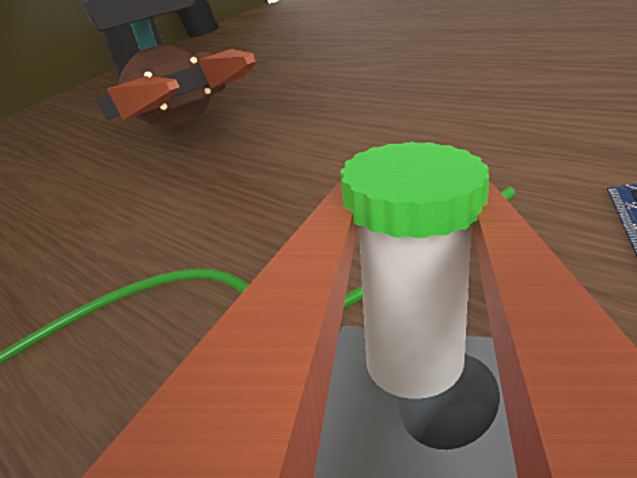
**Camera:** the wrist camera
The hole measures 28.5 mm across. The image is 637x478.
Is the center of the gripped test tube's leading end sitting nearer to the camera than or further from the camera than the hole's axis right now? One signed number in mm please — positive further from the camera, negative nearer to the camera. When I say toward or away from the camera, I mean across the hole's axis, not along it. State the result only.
10

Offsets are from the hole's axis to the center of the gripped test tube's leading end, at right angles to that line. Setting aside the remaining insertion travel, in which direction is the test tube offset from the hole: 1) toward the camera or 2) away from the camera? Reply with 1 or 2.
2

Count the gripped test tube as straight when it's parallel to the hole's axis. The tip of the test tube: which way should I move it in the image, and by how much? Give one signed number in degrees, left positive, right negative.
-14°

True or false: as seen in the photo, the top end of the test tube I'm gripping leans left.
False

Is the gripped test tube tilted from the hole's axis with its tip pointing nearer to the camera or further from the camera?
nearer
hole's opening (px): (448, 397)
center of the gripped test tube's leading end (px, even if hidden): (415, 360)
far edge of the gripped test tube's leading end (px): (405, 330)
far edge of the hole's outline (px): (433, 356)
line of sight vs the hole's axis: 34 deg
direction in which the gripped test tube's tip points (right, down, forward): [0.00, 0.91, 0.41]
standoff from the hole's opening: 7 mm
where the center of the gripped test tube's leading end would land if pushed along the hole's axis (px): (420, 375)
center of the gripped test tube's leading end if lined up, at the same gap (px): (443, 381)
